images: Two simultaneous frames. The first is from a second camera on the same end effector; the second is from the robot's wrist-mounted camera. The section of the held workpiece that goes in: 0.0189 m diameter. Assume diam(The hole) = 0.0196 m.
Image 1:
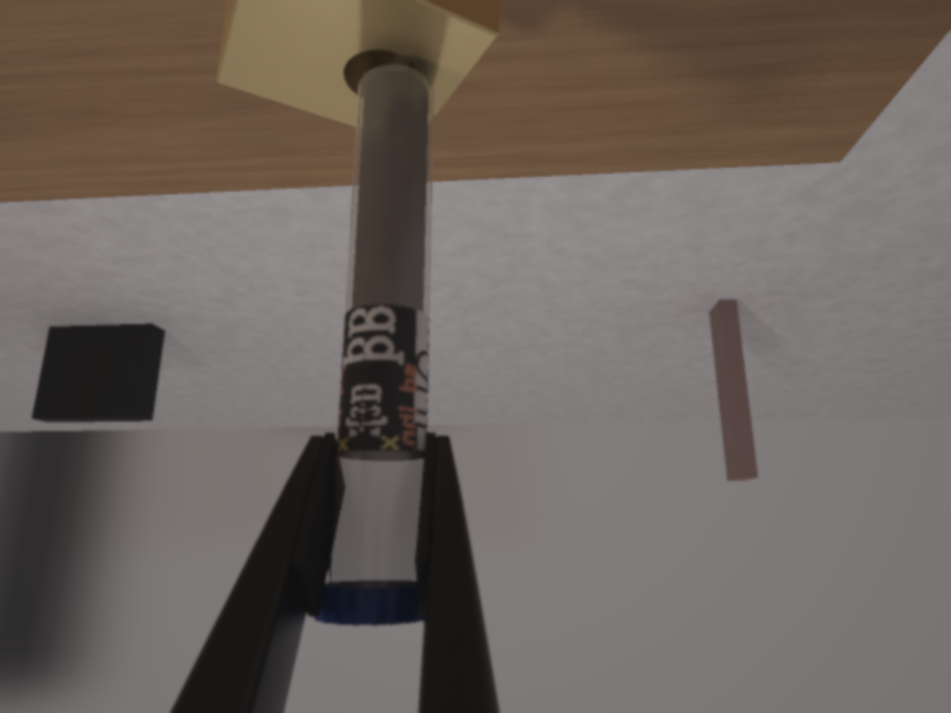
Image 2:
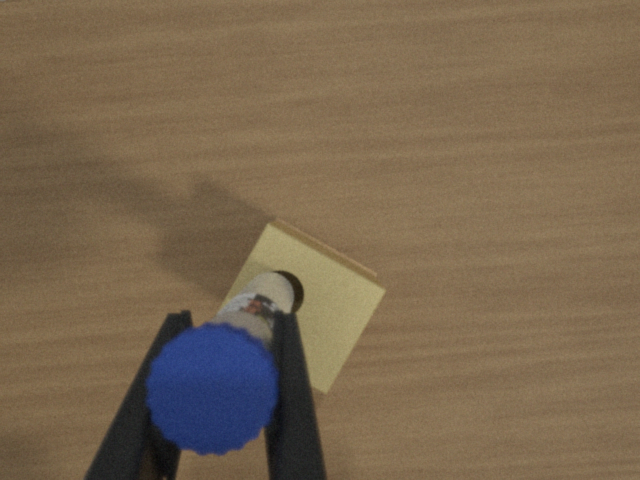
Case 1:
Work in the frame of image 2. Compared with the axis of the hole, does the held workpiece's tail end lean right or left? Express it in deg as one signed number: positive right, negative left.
0.0
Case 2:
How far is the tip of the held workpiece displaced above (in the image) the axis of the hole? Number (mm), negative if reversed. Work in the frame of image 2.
0.0
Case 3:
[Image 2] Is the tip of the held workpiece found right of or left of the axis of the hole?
left
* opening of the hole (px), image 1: (382, 78)
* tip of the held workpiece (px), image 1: (396, 88)
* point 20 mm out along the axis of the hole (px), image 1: (379, 147)
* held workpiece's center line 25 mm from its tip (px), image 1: (393, 176)
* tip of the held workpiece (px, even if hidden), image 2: (270, 295)
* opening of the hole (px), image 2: (279, 294)
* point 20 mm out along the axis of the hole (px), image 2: (275, 302)
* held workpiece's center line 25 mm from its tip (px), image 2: (263, 305)
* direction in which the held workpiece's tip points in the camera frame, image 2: [0.00, -0.04, 1.00]
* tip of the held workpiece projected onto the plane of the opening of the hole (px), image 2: (270, 294)
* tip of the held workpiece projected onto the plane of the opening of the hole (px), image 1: (397, 78)
